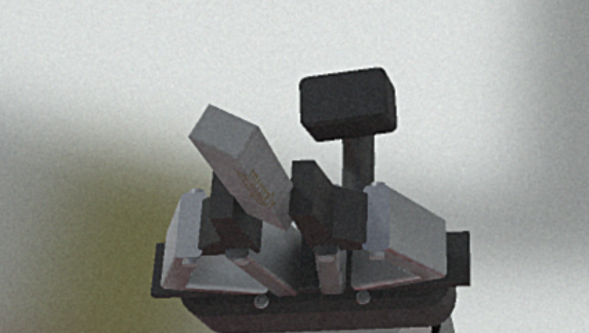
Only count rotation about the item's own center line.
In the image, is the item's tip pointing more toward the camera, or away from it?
Toward
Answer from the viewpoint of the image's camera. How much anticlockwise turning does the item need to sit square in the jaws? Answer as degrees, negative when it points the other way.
27.2
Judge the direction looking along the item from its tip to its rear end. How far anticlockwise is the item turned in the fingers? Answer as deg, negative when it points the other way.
-27.2
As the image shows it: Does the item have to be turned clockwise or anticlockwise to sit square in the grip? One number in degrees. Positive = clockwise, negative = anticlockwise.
-27.2
